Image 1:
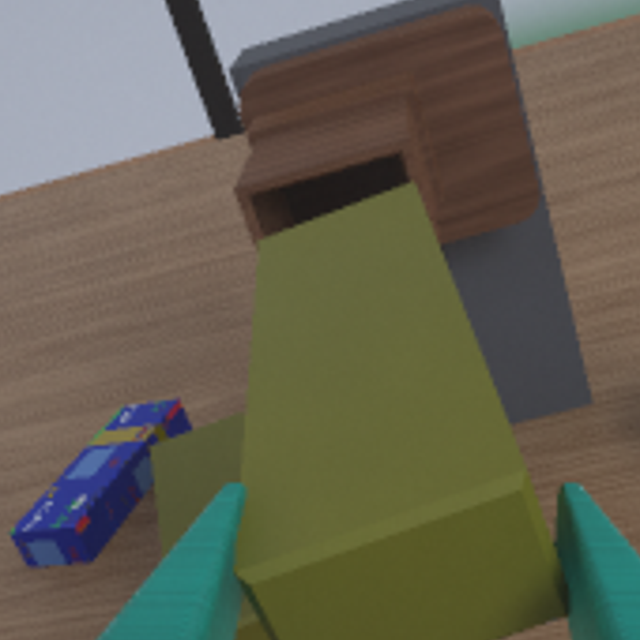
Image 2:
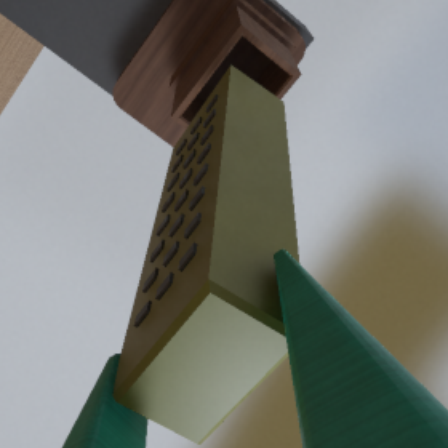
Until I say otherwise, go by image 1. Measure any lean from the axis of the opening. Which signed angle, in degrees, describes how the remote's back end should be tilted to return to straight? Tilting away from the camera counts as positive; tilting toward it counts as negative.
+2°
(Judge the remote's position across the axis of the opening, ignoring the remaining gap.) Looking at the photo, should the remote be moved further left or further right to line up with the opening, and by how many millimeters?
Further left, 4.2 mm
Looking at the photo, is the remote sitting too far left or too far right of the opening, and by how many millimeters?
Too far right, 4.2 mm
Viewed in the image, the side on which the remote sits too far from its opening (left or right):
Right
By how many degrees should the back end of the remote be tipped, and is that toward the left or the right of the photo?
5°, toward the left.
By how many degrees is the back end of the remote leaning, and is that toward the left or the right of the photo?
5°, toward the right.
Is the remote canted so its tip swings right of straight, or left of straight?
Left
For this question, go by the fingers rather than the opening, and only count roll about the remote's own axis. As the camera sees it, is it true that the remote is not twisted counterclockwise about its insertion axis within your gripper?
No
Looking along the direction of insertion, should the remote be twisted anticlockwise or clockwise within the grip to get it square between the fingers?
clockwise
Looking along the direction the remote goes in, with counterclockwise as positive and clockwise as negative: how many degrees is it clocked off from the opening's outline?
4°
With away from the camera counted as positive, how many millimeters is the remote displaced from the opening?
-1.1 mm
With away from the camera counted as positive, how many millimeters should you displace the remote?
1.1 mm
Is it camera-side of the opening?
Yes.
